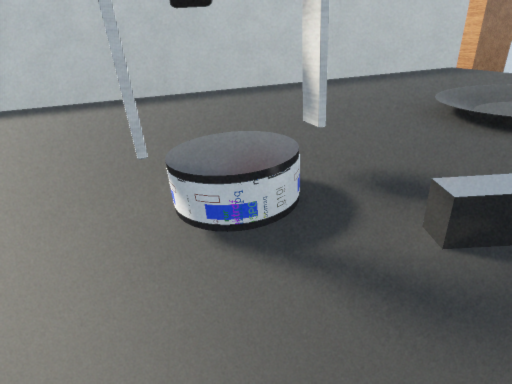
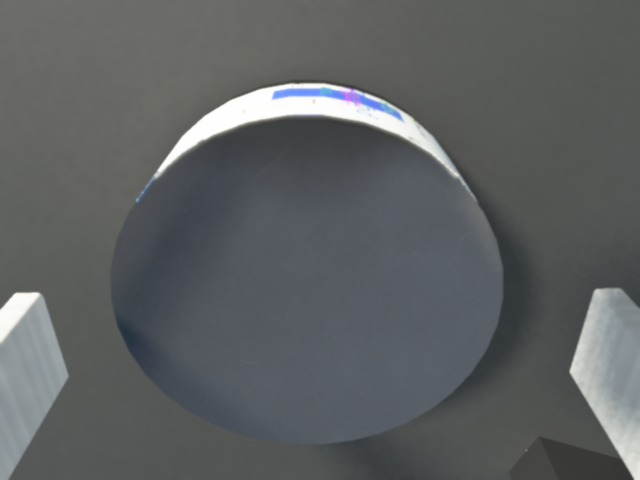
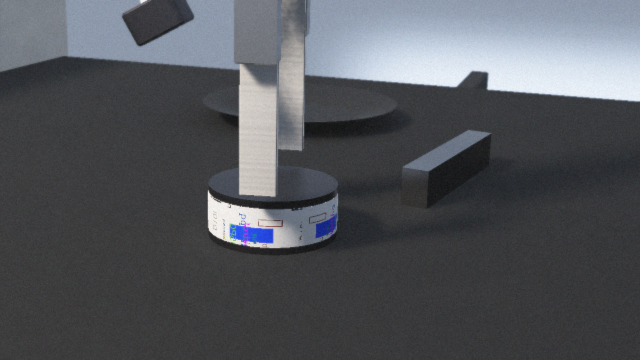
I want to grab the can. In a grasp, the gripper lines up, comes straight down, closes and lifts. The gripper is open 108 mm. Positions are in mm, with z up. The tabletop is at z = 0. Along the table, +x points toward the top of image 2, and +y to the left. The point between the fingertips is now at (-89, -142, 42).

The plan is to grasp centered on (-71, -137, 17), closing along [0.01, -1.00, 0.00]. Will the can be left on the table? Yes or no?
No
